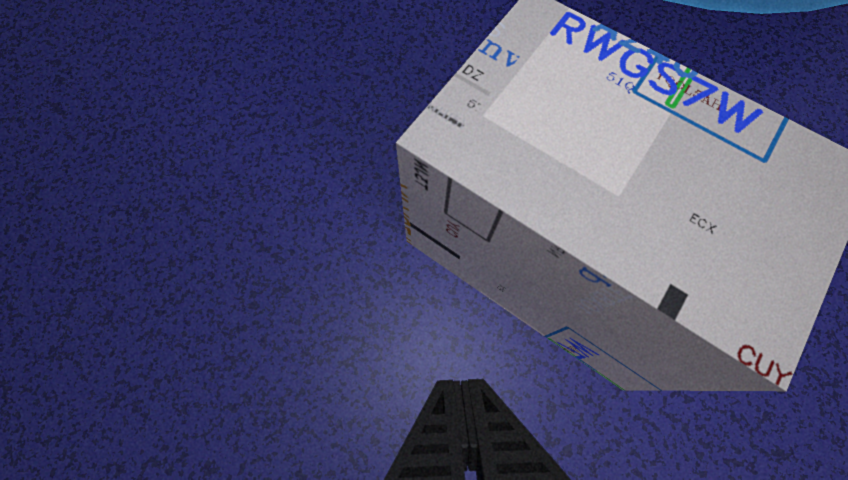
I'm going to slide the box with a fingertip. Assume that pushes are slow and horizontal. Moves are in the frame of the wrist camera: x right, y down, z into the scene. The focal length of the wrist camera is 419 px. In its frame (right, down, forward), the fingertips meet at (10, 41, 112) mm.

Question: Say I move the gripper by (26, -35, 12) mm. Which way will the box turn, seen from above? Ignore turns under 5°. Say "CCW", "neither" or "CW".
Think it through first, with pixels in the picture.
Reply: The push goes from (460, 392) to (545, 260).
In the picture, it goes mostly up.
The center of mass is at (581, 212). Projected to the push's height, it's at (566, 229).
The push's line passes through the center of mass.
Pushing up, through the center of mass, slides it with almost no turn.
Answer: neither
